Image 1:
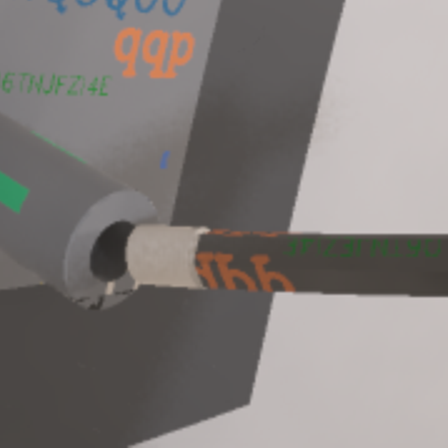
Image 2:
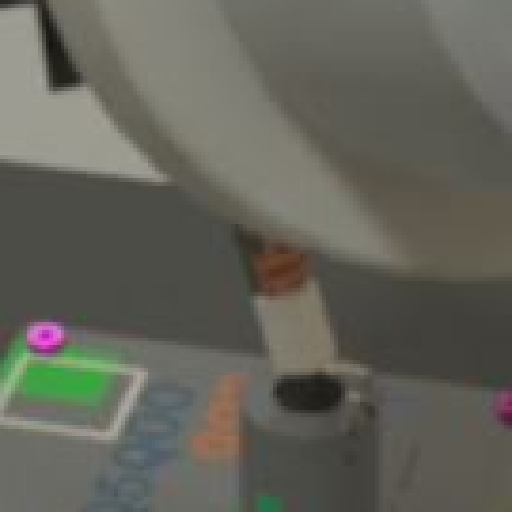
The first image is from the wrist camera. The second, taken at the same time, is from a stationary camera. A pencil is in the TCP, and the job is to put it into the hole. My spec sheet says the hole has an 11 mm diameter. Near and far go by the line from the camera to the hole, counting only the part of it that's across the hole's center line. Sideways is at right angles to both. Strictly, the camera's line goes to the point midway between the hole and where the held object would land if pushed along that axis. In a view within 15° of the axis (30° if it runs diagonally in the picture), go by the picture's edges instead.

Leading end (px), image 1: (138, 253)
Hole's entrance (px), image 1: (114, 251)
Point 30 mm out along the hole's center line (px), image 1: (257, 332)
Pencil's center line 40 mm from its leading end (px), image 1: (370, 264)
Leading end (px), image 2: (307, 366)
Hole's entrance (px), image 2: (309, 392)
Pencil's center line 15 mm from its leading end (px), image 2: (279, 273)
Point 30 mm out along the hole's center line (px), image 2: (309, 221)
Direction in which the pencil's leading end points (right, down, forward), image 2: [0.27, 0.90, 0.36]
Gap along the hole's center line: 0.32 cm
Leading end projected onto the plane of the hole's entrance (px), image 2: (307, 383)
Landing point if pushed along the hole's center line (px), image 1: (124, 246)
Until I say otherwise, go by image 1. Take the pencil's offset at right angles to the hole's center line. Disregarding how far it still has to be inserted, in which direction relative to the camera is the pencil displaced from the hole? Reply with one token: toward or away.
away
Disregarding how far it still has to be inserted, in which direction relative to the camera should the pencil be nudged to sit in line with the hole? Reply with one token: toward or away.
toward
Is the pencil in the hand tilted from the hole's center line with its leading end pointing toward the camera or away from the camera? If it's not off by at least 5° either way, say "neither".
neither
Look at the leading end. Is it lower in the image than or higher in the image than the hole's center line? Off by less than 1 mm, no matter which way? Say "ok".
Higher
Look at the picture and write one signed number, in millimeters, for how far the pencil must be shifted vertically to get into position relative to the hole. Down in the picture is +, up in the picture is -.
+1.6 mm
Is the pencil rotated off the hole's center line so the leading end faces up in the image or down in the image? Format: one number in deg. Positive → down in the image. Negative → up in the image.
22
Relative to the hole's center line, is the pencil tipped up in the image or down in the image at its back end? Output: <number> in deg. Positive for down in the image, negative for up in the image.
-22
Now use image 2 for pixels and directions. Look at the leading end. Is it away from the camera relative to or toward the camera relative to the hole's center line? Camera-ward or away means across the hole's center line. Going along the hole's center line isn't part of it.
Away
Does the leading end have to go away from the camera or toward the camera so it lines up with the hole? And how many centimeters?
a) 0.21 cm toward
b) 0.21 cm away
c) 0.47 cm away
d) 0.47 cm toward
a
